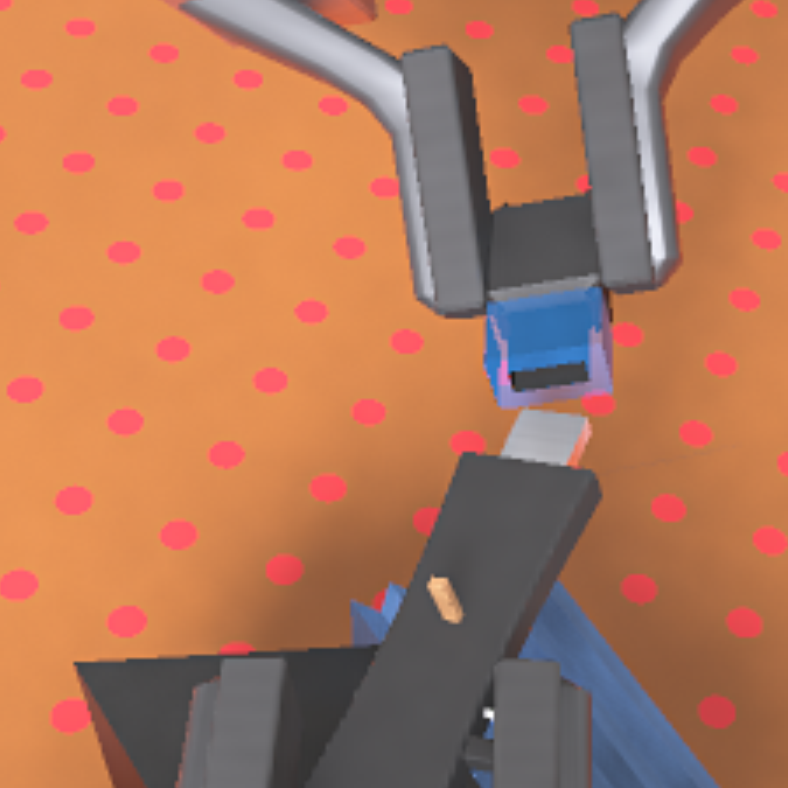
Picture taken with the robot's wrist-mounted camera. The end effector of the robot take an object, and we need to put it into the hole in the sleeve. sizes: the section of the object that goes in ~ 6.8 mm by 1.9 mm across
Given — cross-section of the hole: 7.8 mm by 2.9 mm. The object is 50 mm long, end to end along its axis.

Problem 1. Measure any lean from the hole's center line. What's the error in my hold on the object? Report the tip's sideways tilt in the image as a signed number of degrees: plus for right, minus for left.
20°
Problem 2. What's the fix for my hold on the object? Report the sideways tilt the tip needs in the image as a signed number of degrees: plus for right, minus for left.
-20°
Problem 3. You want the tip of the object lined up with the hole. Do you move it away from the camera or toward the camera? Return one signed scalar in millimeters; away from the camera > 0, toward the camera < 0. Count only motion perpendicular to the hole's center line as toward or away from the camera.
2.3
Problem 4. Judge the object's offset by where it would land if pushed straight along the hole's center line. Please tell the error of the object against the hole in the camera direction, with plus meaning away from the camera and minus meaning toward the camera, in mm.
-2.3 mm
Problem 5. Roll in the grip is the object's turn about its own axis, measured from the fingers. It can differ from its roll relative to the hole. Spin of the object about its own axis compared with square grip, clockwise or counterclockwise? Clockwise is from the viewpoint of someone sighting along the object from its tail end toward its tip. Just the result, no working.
counterclockwise
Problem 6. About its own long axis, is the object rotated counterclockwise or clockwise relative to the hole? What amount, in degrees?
counterclockwise, 1°
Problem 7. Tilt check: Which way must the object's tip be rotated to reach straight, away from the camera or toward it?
The tip must be rotated 5° away from the camera.
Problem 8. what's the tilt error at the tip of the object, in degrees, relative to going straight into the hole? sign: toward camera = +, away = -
+5°
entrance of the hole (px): (549, 377)
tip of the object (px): (557, 418)
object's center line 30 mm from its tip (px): (435, 679)
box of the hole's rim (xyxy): [507, 361, 590, 392]
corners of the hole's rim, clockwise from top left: (507, 372), (584, 361), (590, 381), (514, 392)
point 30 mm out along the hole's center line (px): (544, 623)
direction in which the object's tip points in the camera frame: [0.34, -0.83, 0.44]
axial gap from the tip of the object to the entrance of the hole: 7.8 mm
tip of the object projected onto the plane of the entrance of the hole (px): (558, 359)
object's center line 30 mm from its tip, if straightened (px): (554, 683)
